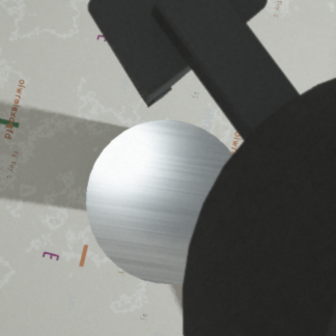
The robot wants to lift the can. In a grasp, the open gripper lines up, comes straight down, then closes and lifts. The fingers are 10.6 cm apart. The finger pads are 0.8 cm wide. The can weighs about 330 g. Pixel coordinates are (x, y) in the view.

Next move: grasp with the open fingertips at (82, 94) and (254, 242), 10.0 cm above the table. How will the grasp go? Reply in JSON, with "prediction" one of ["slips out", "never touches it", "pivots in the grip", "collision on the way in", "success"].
{"prediction": "success"}
